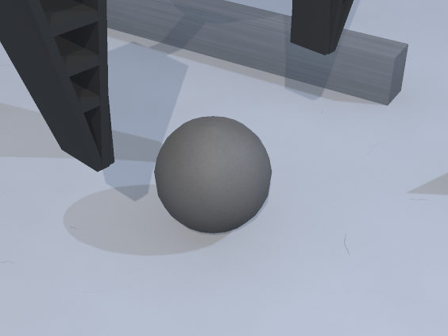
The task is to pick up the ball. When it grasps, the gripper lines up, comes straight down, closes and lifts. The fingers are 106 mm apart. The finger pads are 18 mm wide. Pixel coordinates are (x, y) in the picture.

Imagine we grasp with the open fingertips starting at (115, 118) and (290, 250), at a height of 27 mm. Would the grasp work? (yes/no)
yes
